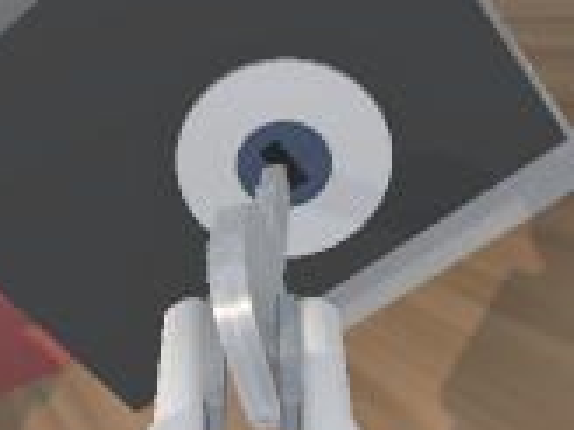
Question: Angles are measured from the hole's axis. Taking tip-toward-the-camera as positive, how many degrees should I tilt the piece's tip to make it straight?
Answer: 6 degrees
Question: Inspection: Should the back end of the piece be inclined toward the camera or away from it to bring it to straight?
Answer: The back end should be inclined 6° away from the camera.
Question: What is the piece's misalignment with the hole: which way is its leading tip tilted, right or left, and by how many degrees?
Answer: Right, 4 degrees
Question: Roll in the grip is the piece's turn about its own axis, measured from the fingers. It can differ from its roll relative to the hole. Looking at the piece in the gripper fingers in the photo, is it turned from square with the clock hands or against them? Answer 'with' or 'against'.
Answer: against
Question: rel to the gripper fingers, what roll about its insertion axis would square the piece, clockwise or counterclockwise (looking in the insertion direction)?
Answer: clockwise
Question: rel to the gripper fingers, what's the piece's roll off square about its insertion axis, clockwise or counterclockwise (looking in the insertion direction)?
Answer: counterclockwise
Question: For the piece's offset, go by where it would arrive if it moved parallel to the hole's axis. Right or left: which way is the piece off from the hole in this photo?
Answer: It's off to the left.
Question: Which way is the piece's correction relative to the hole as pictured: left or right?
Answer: Right
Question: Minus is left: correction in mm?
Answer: 1 mm
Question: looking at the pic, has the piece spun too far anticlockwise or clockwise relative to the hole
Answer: clockwise
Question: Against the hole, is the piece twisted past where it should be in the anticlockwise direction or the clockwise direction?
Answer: clockwise
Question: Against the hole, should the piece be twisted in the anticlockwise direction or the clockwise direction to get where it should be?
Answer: anticlockwise
